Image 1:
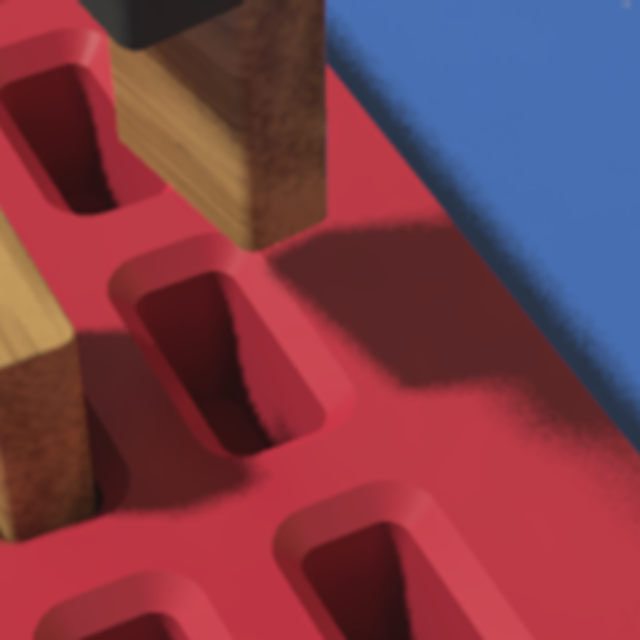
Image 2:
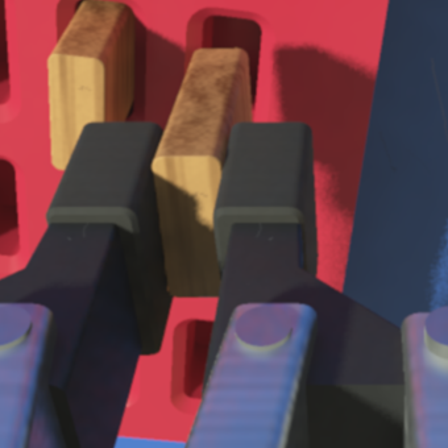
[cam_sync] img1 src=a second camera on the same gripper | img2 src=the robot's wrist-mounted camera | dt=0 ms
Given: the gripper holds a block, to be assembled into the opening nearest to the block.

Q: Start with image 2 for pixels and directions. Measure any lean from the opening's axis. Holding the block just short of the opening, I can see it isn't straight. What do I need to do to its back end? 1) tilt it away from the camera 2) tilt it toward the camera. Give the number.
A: 1
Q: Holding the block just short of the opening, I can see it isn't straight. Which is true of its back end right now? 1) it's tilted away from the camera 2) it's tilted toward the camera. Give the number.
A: 2
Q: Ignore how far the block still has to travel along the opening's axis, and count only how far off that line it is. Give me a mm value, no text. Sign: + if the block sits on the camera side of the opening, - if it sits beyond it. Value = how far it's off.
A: 3
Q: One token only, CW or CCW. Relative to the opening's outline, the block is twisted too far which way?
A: CCW
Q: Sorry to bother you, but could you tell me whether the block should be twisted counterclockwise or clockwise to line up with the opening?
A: Clockwise
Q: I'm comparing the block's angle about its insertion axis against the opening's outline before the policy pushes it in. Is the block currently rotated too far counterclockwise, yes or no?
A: Yes.
